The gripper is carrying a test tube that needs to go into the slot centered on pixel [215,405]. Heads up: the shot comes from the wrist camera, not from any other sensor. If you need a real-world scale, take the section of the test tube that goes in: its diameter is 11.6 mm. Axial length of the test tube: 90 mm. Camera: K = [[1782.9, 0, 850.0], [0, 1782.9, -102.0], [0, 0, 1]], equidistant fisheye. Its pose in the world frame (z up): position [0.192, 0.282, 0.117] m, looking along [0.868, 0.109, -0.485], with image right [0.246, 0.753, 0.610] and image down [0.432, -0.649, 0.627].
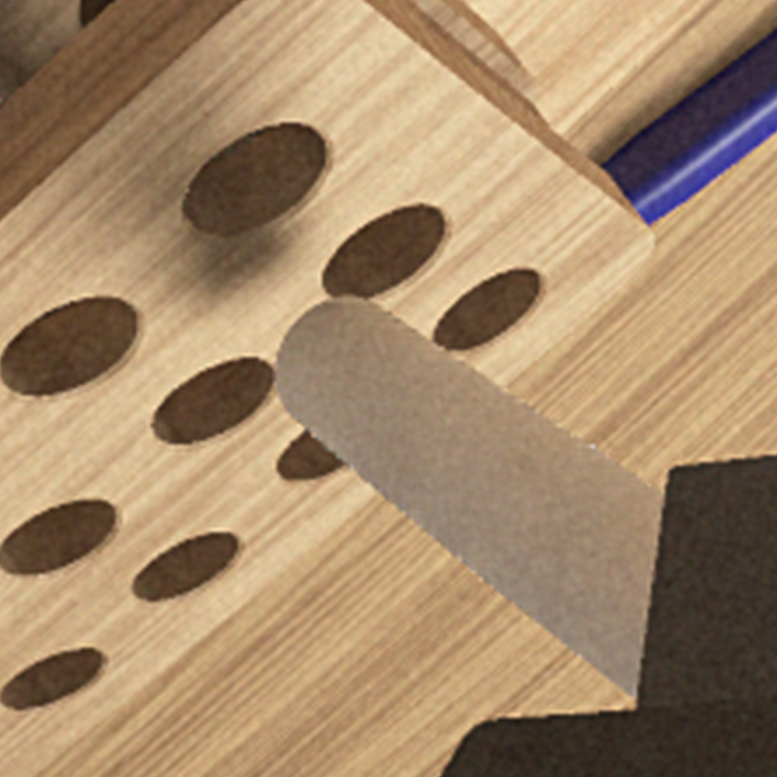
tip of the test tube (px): (334, 360)
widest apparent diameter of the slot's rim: 136 px
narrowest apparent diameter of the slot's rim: 67 px
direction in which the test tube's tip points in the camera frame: [-0.66, -0.12, 0.74]

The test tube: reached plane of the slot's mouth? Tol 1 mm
no
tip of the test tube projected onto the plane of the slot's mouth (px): (279, 272)

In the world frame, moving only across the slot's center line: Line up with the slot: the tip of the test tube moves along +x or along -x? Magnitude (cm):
+x, 0.96 cm

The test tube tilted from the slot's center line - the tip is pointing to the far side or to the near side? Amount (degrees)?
far side, 32 degrees

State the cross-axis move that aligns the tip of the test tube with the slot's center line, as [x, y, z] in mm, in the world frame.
[9.6, -15.1, 0.0]

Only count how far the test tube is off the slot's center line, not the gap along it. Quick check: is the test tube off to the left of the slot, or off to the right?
It's off to the right.

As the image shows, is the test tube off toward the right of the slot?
Yes

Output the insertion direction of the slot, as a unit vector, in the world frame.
[0.00, 0.00, -1.00]

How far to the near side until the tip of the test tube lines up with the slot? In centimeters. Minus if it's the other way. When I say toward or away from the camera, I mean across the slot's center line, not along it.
-1.43

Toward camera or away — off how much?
14.3 mm toward the camera.
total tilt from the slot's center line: 33 degrees
